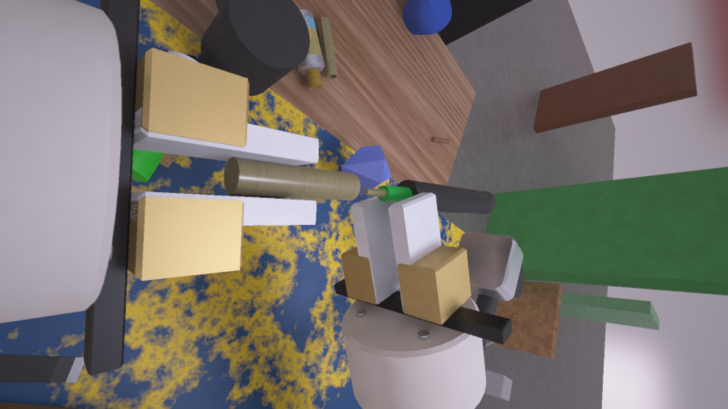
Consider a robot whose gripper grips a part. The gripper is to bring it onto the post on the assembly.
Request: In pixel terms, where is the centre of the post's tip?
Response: (365, 191)
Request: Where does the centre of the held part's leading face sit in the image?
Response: (351, 187)
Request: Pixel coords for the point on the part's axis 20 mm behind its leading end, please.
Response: (308, 182)
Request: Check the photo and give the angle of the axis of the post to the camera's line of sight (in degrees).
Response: 43
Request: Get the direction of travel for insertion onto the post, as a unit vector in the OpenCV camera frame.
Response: [0.69, 0.04, 0.72]
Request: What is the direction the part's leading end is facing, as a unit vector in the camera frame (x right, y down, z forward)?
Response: [0.70, 0.04, 0.71]
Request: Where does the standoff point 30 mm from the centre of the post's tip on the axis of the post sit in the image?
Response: (301, 185)
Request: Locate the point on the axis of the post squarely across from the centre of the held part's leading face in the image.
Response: (357, 190)
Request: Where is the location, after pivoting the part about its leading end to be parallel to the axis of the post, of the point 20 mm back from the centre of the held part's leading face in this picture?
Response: (308, 182)
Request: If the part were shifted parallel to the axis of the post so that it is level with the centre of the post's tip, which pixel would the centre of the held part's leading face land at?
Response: (359, 187)
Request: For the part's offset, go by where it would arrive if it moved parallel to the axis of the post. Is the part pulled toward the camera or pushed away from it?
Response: pushed
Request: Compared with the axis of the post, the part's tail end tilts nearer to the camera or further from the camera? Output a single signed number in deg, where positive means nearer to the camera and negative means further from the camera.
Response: -1
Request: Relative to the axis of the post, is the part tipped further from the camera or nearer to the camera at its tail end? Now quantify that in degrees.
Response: 1 degree further
